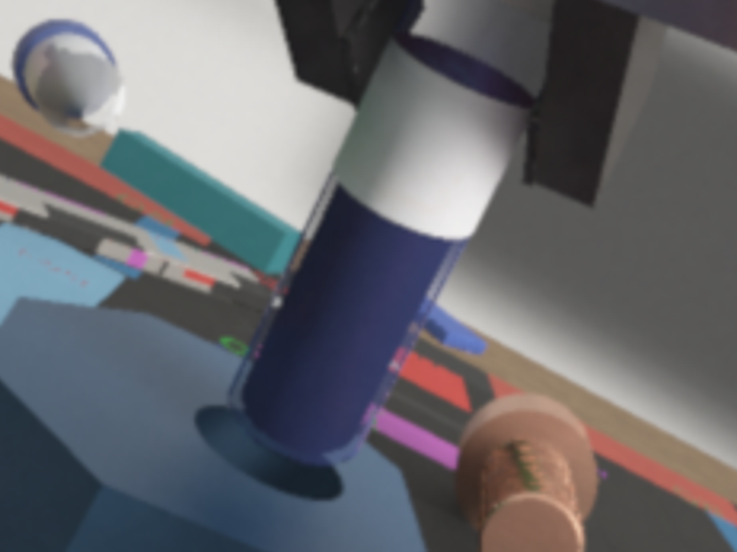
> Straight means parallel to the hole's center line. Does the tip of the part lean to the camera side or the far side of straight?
It leans to the far side, by 13°.

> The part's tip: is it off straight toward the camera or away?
Away, by 13°.

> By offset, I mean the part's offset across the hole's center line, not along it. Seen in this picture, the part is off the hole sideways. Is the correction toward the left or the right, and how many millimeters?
Toward the left, 0.7 mm

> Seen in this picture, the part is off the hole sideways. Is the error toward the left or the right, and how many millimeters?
Toward the right, 0.7 mm

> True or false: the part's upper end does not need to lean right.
false

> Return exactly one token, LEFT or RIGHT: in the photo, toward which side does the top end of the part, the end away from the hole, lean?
LEFT
